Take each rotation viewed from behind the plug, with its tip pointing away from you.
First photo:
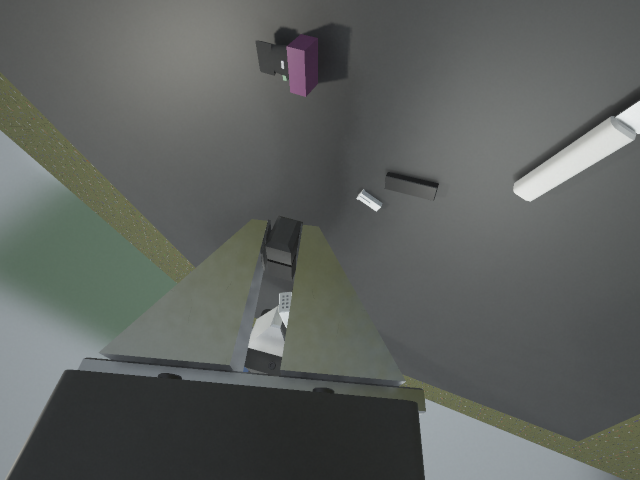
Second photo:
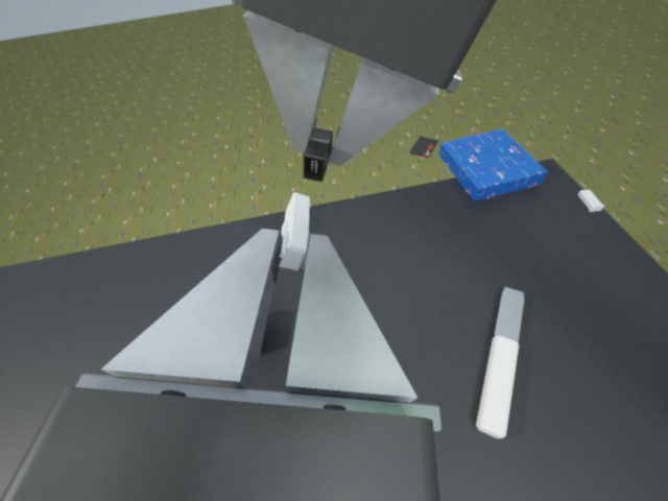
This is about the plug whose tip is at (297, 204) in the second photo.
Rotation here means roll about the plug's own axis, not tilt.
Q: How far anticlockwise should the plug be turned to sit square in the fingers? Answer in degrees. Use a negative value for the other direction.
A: 18.5
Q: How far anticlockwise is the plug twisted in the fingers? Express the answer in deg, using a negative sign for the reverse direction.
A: -18.5
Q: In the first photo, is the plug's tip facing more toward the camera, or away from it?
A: Toward
